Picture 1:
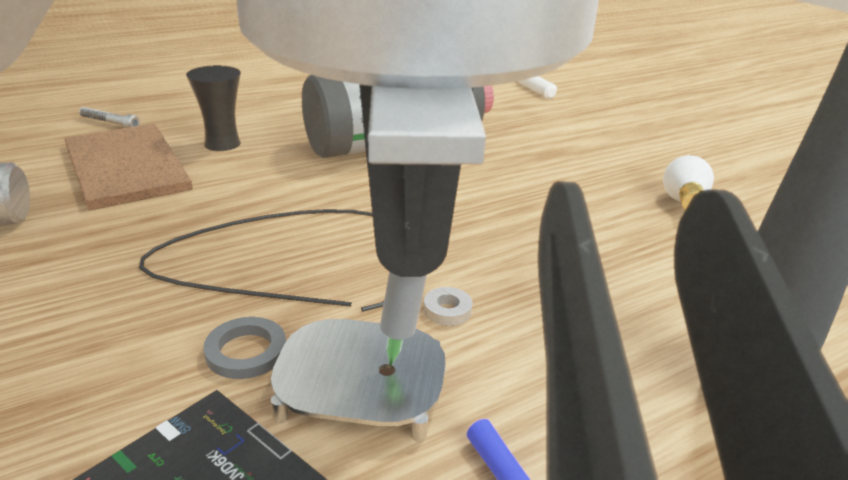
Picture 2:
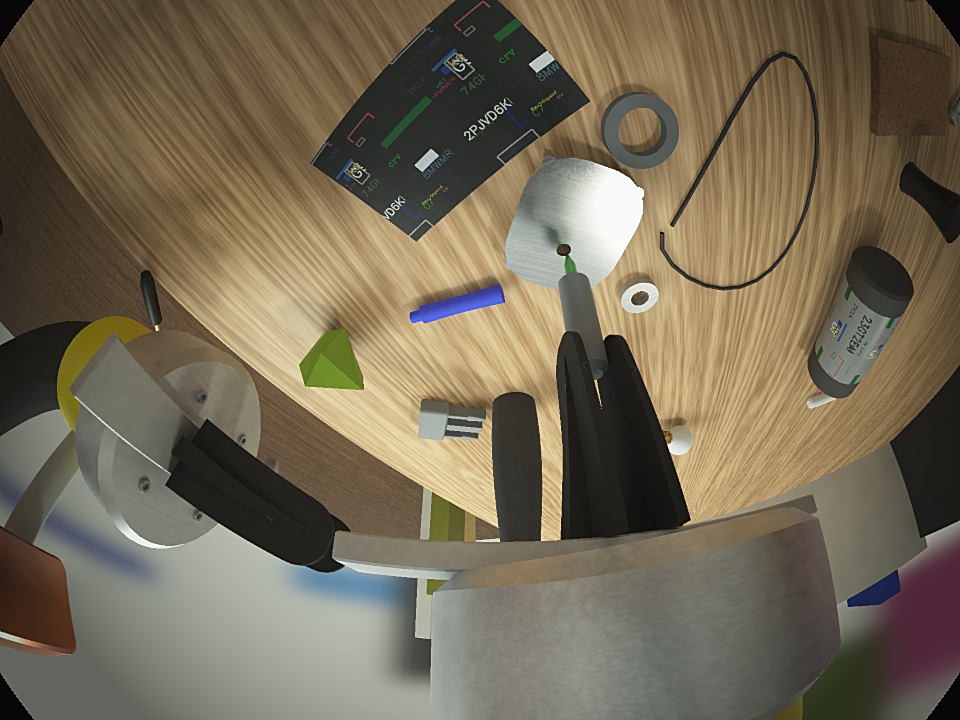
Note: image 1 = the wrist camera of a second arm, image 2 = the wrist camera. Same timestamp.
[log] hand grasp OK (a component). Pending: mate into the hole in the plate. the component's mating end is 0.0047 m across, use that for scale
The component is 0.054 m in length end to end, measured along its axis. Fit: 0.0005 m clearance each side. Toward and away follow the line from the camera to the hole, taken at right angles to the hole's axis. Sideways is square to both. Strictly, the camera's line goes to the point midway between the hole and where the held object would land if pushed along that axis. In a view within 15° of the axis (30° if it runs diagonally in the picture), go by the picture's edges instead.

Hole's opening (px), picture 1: (386, 369)
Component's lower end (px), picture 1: (390, 365)
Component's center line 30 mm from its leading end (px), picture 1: (404, 293)
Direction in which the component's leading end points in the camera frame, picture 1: [-0.17, 0.84, 0.52]
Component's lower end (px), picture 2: (567, 253)
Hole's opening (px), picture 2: (563, 250)
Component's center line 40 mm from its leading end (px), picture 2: (584, 337)
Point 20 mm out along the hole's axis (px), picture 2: (573, 281)
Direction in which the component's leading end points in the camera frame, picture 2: [0.01, -0.84, 0.53]
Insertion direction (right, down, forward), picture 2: [0.00, -0.77, 0.64]
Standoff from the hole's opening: 0.7 mm
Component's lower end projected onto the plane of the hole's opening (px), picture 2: (566, 252)
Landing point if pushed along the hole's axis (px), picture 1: (390, 366)

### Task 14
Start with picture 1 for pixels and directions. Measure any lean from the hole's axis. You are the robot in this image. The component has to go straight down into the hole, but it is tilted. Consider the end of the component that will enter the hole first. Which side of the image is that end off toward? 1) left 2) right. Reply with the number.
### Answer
1

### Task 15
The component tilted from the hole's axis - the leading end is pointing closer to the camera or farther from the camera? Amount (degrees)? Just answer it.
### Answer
0°

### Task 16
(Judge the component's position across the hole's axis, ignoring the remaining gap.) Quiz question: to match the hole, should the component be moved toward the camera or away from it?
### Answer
Toward it

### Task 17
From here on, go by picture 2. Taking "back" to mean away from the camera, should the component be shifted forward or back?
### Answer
forward

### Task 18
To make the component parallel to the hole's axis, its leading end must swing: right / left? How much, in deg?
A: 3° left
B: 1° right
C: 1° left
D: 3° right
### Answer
A

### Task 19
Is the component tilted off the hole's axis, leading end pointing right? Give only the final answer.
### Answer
Yes
